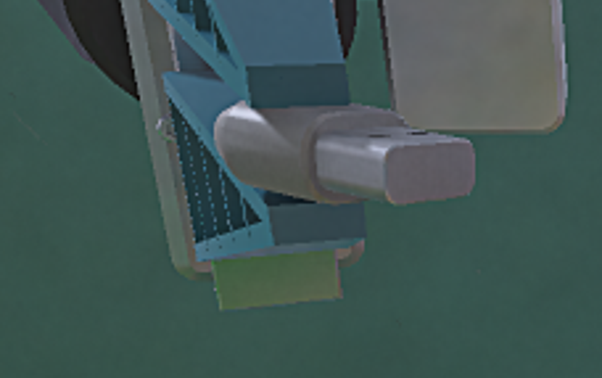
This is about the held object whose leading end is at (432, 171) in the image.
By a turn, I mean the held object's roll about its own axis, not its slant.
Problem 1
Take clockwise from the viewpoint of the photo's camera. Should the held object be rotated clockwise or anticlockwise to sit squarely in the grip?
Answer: anticlockwise
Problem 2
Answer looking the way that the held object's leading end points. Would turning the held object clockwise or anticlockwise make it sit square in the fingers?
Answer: clockwise
